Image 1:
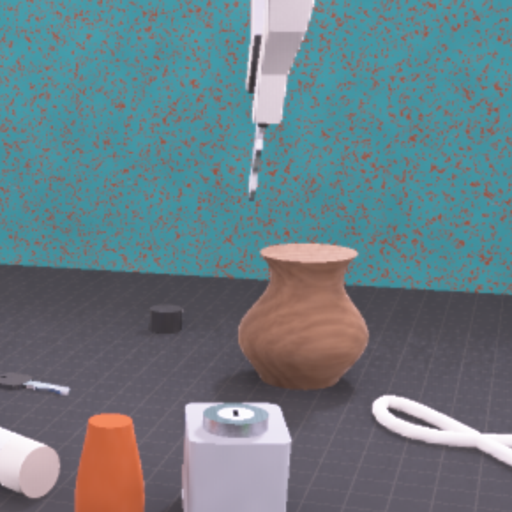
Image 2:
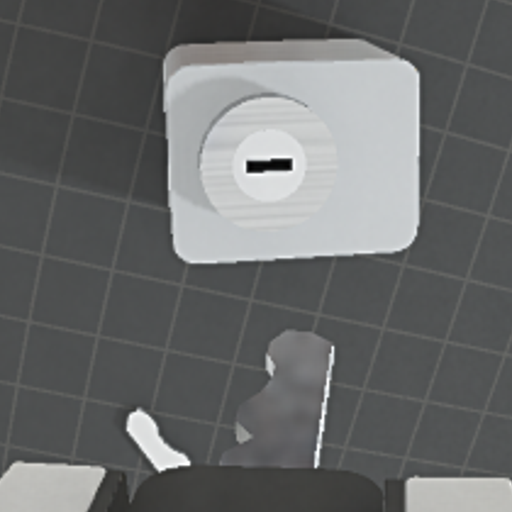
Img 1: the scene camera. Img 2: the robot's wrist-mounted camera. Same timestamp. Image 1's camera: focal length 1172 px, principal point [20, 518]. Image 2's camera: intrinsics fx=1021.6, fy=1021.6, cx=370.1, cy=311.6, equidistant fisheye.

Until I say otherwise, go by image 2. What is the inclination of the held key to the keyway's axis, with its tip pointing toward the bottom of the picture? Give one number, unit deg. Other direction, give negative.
-3
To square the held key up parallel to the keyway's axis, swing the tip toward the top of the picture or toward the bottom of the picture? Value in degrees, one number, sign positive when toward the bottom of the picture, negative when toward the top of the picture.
+3
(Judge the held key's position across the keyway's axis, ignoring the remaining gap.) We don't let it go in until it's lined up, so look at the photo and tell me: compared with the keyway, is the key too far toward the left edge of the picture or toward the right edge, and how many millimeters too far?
Toward the left edge, 6.9 mm
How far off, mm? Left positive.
6.9 mm
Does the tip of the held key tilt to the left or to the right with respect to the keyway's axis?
Right
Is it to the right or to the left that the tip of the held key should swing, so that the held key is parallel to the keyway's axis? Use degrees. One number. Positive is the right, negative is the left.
-14
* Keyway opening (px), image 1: [235, 413]
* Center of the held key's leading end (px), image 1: [251, 200]
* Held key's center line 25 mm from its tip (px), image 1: [259, 135]
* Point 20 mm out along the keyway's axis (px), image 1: [238, 367]
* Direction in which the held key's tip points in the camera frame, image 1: [0.00, 0.79, 0.61]
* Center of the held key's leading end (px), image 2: [297, 339]
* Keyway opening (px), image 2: [269, 165]
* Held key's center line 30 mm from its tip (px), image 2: [265, 480]
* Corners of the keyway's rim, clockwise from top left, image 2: [246, 160], [292, 157], [292, 171], [246, 173]
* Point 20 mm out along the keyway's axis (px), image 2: [282, 189]
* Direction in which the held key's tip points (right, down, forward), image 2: [0.03, -0.40, 0.92]
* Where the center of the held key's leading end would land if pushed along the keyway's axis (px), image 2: [234, 171]
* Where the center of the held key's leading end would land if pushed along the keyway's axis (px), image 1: [239, 418]
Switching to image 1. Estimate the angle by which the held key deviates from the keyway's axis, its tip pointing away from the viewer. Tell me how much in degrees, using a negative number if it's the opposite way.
+13
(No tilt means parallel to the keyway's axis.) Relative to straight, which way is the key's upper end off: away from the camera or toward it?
Its upper end is off toward the camera.
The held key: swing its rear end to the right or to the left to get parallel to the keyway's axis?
Left
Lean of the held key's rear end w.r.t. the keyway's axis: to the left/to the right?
Right
